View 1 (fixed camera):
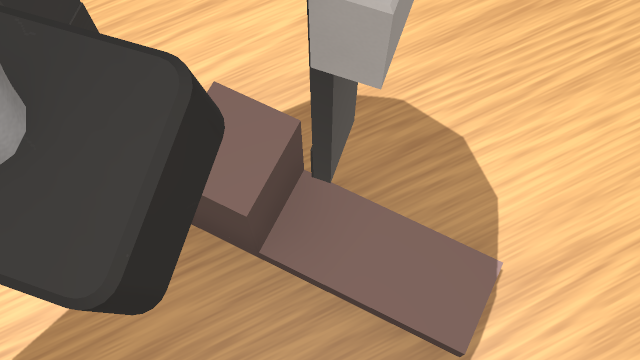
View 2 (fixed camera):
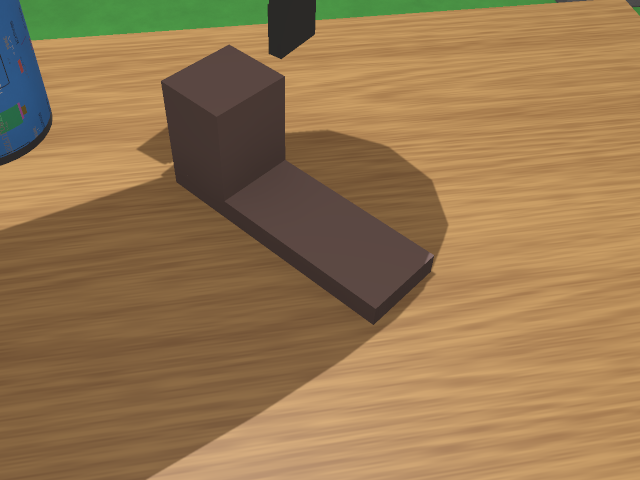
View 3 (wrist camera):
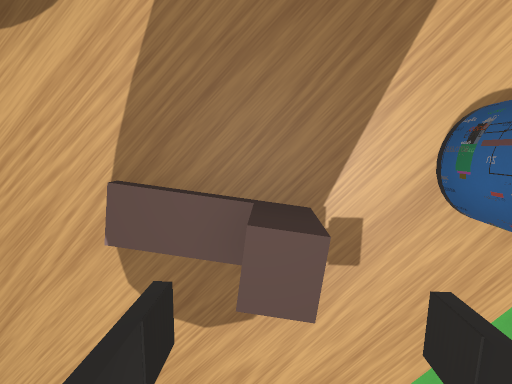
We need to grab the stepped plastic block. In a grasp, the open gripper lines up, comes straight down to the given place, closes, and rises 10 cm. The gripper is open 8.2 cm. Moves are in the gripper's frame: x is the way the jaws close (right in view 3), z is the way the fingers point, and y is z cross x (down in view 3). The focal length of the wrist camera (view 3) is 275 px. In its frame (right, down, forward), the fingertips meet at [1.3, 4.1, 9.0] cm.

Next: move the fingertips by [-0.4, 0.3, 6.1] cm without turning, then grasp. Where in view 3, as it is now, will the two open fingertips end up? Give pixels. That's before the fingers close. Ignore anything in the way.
[205, 252] and [355, 257]

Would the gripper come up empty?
No

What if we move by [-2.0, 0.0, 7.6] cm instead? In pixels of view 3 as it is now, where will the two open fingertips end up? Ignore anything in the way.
[184, 238] and [320, 242]

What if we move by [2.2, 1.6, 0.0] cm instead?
[239, 359] and [490, 372]

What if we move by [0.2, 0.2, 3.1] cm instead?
[202, 276] and [389, 283]

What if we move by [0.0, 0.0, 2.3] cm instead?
[192, 280] and [393, 287]

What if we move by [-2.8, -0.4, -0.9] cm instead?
[73, 315] and [346, 327]

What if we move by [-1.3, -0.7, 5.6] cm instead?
[185, 238] and [341, 242]
